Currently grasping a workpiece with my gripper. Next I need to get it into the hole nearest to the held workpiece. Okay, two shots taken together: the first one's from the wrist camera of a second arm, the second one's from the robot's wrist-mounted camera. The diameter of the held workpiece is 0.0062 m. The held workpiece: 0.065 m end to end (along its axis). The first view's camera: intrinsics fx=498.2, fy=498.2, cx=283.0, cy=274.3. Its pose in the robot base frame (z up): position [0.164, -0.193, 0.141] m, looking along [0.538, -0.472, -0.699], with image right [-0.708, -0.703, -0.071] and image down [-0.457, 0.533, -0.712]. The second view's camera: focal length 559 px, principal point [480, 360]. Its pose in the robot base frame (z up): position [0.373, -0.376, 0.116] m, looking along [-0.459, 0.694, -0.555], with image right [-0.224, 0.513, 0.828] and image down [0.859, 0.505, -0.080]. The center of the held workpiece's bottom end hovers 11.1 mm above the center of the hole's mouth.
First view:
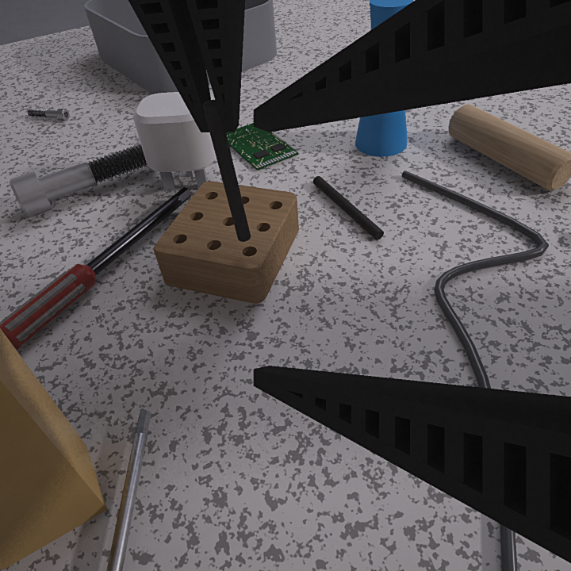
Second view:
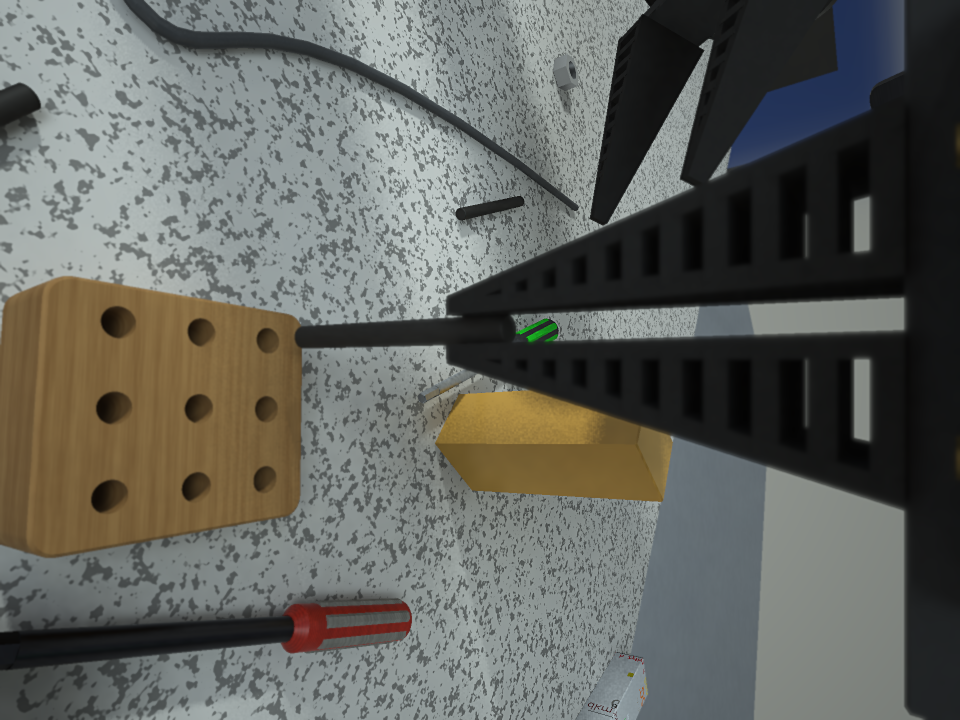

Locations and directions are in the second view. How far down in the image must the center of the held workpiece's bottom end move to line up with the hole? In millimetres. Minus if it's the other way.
-0.6

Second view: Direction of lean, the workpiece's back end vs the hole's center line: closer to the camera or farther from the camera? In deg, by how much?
Closer, 1°

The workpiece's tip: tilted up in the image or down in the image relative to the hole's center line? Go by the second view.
Up

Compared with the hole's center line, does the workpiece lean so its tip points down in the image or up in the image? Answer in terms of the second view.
Up

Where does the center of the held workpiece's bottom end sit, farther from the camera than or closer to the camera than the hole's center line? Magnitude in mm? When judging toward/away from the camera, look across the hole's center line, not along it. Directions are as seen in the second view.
Farther, 3.0 mm

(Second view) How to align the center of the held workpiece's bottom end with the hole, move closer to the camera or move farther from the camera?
Closer
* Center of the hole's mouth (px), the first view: [249, 251]
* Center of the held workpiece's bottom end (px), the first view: [244, 237]
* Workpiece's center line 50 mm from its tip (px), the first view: [219, 140]
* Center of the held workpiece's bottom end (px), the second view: [303, 337]
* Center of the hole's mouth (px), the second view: [268, 340]
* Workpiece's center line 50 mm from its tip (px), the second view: [449, 331]
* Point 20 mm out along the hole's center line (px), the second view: [315, 333]
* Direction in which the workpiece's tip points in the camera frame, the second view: [-0.83, 0.00, 0.56]
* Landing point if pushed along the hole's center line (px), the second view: [277, 341]
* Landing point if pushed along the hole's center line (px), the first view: [247, 255]

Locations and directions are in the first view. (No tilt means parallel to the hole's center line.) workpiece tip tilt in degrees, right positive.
4
